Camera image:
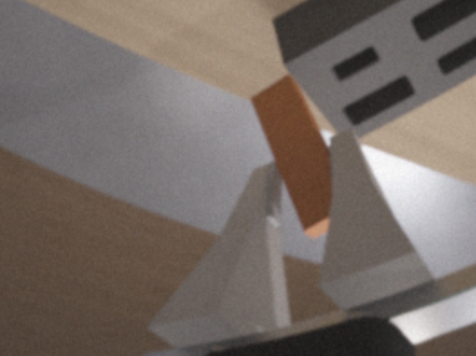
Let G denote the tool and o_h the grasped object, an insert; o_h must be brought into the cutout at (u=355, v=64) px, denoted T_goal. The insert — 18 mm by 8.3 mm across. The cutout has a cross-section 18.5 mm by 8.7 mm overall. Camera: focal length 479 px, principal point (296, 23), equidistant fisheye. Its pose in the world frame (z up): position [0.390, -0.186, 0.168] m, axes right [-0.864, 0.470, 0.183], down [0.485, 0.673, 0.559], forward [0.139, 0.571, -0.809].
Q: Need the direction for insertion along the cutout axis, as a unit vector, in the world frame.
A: [0.00, 0.00, -1.00]
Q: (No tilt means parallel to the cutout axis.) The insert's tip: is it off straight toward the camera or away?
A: Toward, by 6°.
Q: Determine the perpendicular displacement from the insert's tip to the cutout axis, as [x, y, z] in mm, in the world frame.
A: [-31.8, 10.2, 0.0]
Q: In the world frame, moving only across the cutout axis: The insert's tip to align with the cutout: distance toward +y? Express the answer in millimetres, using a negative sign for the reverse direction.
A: 10.2
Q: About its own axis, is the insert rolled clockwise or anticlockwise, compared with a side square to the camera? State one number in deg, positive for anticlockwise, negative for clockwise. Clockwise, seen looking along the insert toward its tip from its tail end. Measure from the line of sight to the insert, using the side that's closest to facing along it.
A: 13
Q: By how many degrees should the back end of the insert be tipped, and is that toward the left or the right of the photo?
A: 8°, toward the left.
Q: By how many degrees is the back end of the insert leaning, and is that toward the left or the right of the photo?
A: 8°, toward the right.
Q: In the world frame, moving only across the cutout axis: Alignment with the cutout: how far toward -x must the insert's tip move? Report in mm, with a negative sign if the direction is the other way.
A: 31.8
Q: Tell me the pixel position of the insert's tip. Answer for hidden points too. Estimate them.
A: (273, 91)
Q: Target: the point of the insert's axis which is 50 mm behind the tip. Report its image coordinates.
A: (322, 197)
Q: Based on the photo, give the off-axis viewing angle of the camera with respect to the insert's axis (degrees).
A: 48°
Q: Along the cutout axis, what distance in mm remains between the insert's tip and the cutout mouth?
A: 2.7 mm
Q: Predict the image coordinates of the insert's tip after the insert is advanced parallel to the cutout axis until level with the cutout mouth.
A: (272, 86)
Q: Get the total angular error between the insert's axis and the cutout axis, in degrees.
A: 10°
